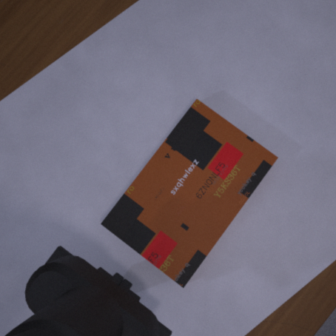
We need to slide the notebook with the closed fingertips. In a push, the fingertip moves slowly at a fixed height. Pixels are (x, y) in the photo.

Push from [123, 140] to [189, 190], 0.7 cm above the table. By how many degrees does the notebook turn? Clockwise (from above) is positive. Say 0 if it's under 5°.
0
